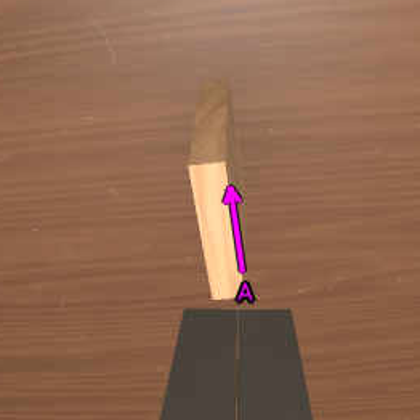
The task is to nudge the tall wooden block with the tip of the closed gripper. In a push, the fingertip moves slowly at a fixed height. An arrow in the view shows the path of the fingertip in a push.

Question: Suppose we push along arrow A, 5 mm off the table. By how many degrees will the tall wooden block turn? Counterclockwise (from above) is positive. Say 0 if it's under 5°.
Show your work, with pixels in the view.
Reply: The push goes from (242, 270) to (230, 188).
In the view, it goes mostly up.
The center of mass is at (221, 180). Projected to the push's height, it's at (223, 142).
The push's line passes through the center of mass.
Pushing up, through the center of mass, slides it with almost no turn.
Answer: 0
